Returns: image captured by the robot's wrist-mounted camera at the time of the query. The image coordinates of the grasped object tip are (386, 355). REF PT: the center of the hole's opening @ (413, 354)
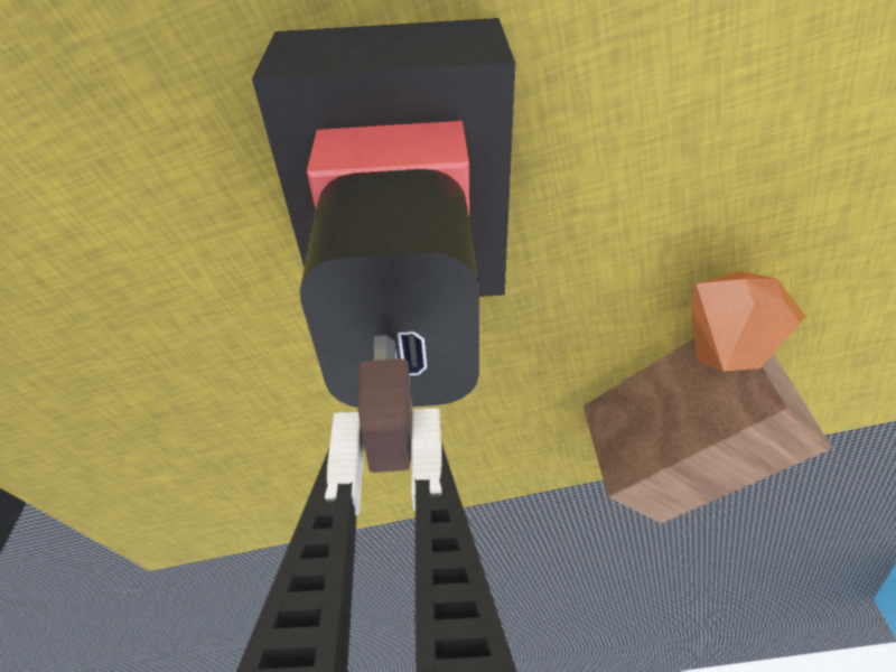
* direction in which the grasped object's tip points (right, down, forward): [-0.07, -0.71, 0.71]
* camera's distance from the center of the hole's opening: 13.9 cm
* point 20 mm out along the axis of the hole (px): (414, 420)
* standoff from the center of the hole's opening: 3.7 mm
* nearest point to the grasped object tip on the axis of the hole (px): (413, 365)
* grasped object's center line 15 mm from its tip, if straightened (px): (385, 406)
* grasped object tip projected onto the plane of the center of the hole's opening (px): (387, 344)
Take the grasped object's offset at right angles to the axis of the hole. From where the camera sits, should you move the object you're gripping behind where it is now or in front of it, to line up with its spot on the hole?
Behind
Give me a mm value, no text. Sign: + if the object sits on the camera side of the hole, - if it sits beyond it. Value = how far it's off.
3.5
